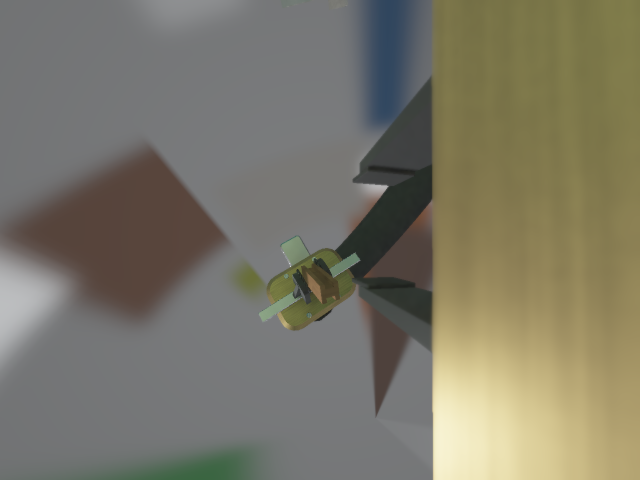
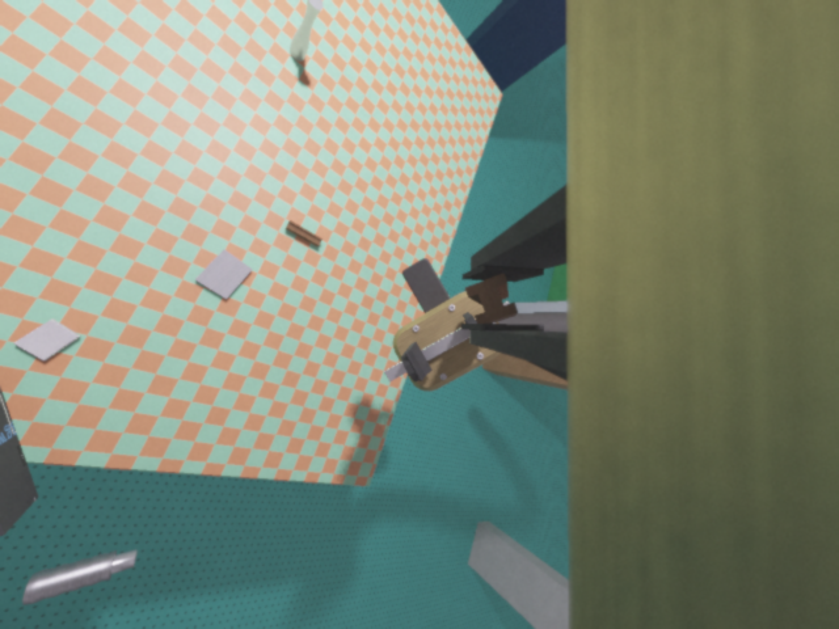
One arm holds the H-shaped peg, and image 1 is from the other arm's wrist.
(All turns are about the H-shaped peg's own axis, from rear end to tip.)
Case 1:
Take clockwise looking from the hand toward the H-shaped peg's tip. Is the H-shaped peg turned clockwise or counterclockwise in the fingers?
counterclockwise

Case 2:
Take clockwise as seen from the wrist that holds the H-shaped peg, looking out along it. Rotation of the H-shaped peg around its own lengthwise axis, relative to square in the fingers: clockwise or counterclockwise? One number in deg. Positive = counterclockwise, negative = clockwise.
19

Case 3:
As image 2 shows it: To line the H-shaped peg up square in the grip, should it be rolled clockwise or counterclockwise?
clockwise

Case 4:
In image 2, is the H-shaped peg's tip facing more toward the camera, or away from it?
away
